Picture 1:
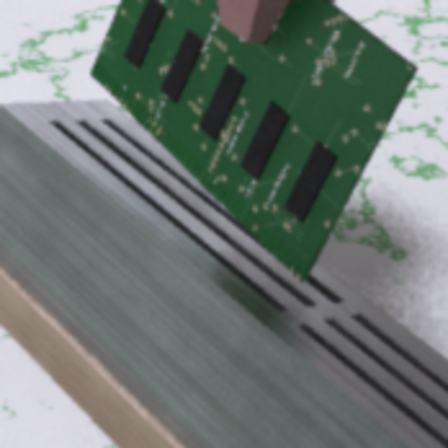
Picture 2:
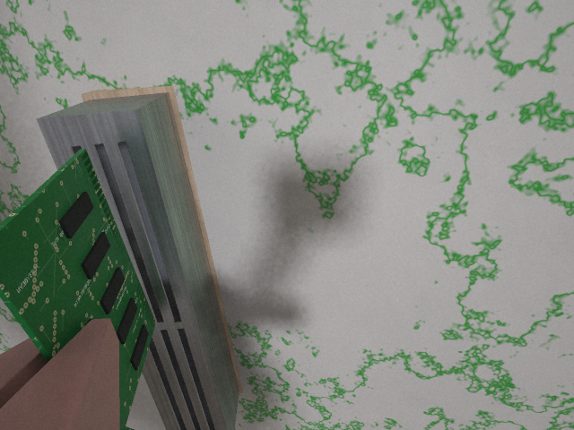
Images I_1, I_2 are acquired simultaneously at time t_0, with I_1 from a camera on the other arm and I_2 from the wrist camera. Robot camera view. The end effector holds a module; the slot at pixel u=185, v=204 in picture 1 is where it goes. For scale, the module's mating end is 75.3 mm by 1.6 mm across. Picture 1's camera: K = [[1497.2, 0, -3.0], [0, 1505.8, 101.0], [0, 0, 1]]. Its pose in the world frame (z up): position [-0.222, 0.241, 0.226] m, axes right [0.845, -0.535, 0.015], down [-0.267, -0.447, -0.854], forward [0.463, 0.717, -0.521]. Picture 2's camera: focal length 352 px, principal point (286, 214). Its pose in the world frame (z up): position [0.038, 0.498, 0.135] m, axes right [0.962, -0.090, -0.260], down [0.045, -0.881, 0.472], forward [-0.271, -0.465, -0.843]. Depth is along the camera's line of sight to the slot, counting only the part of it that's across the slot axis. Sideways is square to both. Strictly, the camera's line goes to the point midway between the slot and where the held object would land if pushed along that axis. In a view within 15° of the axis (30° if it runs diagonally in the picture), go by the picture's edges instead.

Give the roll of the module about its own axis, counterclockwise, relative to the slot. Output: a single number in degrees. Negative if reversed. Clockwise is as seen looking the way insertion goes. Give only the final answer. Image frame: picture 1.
-1.2
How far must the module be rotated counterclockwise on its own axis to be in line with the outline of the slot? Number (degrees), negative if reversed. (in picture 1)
1.2
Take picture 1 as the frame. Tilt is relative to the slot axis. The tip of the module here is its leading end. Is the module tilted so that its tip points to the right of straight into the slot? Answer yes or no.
no
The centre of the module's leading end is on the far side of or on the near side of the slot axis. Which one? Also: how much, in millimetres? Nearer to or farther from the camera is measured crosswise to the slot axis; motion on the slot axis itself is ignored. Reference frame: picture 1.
Far side, 1.9 mm
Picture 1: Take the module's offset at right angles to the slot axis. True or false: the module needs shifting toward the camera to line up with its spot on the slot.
True
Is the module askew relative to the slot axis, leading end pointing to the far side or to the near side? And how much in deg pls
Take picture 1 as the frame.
Far side, 1.5°
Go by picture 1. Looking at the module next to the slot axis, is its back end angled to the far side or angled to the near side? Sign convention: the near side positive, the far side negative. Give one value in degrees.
1.5
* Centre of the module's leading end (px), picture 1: (188, 169)
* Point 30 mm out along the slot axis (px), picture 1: (229, 74)
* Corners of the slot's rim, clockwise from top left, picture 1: (76, 121), (86, 121), (314, 303), (304, 304)
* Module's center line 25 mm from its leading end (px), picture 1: (237, 66)
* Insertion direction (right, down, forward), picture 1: [-0.24, 0.89, 0.38]
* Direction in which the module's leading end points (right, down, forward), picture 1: [-0.34, 0.85, 0.41]
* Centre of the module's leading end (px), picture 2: (124, 250)
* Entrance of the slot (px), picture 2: (133, 246)
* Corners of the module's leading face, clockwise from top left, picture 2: (82, 154), (88, 153), (155, 319), (151, 320)
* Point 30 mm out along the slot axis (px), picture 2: (95, 302)
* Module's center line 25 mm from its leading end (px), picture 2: (97, 305)
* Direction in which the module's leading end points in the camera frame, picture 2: [-0.07, -0.55, 0.83]
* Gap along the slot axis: 6.8 mm
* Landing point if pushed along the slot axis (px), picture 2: (132, 240)
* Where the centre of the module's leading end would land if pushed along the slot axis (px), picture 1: (178, 198)
